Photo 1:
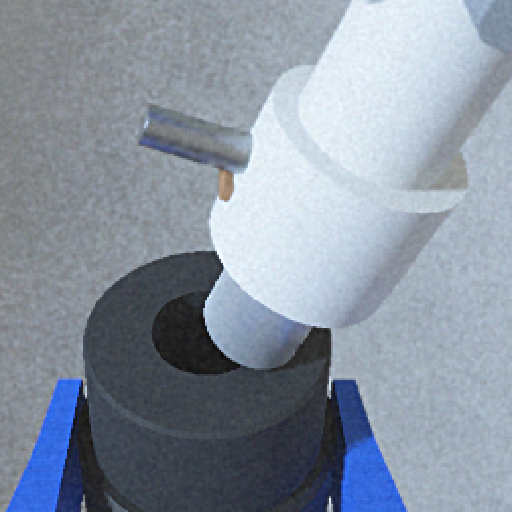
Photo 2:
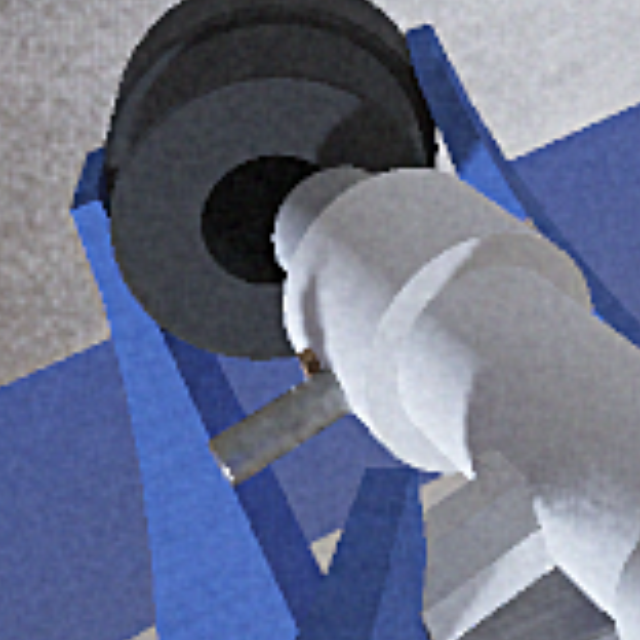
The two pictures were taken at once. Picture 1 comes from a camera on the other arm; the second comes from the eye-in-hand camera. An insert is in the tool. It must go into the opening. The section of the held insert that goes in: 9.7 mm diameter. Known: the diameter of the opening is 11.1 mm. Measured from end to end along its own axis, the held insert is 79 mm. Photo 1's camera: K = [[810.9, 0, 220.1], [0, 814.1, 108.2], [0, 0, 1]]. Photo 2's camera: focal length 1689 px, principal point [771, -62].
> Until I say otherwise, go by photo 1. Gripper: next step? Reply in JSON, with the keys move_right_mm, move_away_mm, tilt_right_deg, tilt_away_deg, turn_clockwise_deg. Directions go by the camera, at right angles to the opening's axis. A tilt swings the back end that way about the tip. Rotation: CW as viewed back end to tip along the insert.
{"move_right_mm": -4.1, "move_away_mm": 1.1, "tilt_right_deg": -20, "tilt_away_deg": 6, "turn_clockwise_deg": 0}
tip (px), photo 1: [249, 326]
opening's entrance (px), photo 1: [207, 330]
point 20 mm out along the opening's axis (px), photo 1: [208, 159]
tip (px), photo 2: [331, 224]
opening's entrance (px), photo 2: [275, 221]
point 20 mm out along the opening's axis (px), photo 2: [275, 342]
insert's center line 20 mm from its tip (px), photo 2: [448, 323]
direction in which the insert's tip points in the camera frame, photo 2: [-0.60, -0.21, 0.77]
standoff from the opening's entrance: 2 mm
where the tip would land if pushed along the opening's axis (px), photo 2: [331, 215]
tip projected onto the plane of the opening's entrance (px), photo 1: [249, 340]
